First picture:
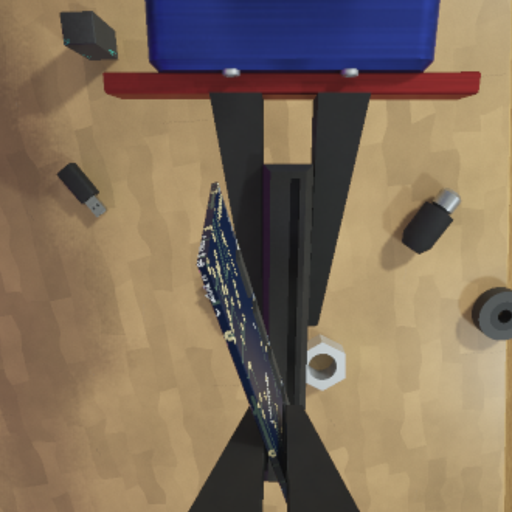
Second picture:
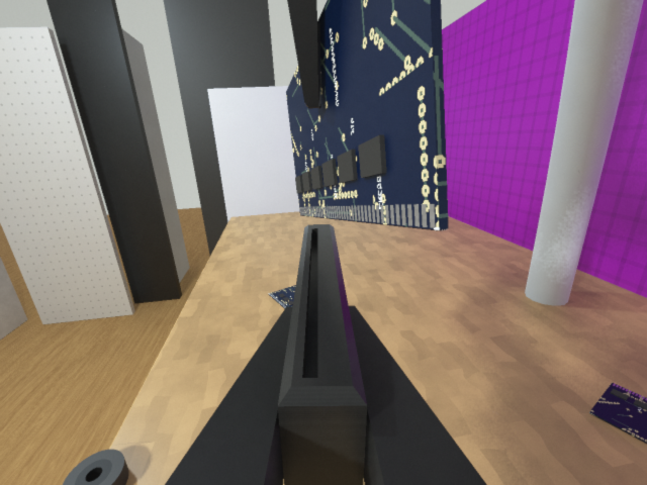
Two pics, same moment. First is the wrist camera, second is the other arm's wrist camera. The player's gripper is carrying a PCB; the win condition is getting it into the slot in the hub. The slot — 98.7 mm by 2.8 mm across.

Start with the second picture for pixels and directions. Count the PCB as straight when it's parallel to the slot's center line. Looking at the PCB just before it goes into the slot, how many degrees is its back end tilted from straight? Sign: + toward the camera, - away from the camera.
-10°
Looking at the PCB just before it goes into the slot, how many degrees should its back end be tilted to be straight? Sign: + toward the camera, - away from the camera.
+10°
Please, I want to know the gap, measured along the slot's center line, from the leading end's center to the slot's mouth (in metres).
0.0174
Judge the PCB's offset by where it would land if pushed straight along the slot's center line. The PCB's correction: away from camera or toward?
Away from the camera.
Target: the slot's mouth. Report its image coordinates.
x=313, y=268
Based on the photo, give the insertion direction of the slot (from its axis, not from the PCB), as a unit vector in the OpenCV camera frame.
[0.02, 0.94, 0.35]
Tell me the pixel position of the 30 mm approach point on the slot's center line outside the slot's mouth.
x=311, y=175
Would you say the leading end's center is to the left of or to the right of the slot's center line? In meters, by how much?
0.0075 m right
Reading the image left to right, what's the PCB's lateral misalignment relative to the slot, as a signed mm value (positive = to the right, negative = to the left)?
+7.5 mm
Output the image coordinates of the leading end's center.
x=336, y=219
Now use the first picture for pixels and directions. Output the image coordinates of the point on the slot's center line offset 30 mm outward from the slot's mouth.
x=294, y=374
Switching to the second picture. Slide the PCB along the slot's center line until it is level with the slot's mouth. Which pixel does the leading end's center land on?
x=336, y=272
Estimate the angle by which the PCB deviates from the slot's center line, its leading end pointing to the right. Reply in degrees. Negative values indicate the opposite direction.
5
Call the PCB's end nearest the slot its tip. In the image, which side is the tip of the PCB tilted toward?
Right
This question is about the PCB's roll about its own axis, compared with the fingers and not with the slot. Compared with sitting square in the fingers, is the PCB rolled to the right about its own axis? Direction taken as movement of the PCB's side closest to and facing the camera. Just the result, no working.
Yes
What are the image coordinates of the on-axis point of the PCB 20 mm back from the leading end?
x=330, y=150
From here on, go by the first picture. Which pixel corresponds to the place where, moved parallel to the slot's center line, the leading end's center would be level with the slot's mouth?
x=269, y=325
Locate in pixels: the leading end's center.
x=267, y=345
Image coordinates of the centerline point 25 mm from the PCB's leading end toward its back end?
x=274, y=399
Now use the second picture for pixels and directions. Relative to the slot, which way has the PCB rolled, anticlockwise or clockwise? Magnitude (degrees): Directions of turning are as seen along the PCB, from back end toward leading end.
16 deg anticlockwise
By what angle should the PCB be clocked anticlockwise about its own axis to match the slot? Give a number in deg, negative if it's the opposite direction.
-16
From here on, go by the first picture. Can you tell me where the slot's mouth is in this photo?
x=291, y=335
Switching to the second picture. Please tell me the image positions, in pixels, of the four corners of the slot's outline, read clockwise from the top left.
x=311, y=229, x=317, y=229, x=318, y=372, x=302, y=372
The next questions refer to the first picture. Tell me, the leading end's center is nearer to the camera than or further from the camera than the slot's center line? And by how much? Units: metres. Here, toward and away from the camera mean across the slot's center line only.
0.0034 m nearer
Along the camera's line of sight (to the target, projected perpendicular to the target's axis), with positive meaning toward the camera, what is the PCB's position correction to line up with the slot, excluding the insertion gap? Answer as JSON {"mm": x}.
{"mm": -3.4}
